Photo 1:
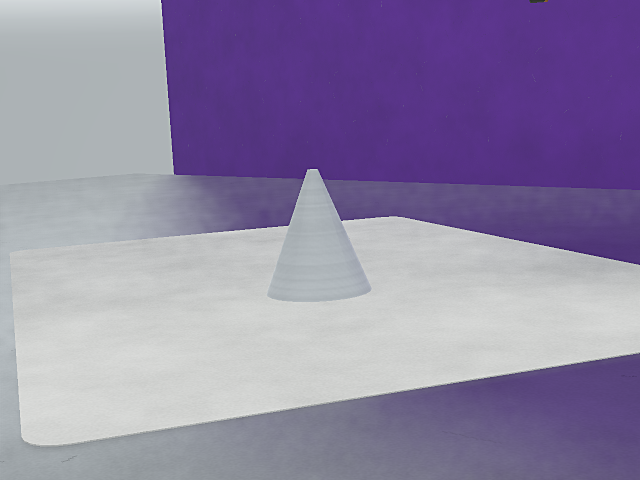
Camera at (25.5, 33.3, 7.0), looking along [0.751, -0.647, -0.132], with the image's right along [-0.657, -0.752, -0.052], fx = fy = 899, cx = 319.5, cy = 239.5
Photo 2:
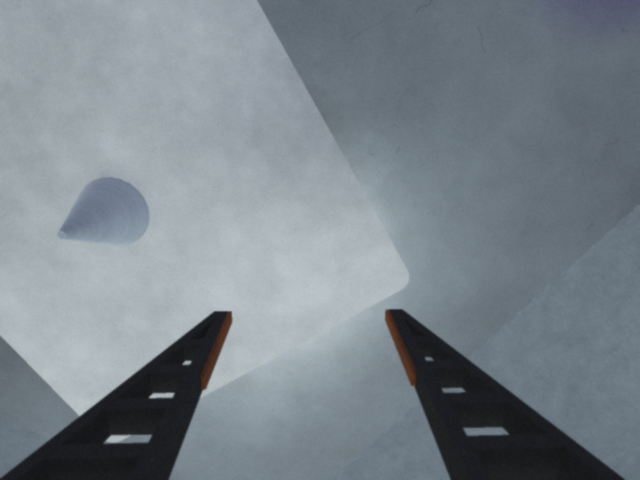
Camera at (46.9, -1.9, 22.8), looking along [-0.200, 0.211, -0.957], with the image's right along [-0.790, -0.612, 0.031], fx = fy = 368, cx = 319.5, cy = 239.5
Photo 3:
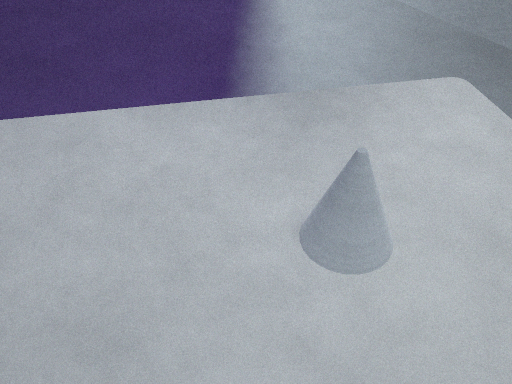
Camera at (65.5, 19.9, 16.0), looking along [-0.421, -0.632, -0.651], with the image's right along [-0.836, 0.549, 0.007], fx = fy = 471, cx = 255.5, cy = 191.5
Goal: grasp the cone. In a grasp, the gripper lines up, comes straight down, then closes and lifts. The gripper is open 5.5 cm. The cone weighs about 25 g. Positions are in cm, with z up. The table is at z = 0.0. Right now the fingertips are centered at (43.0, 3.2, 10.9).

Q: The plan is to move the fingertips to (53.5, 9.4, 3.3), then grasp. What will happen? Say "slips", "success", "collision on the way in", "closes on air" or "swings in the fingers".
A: success
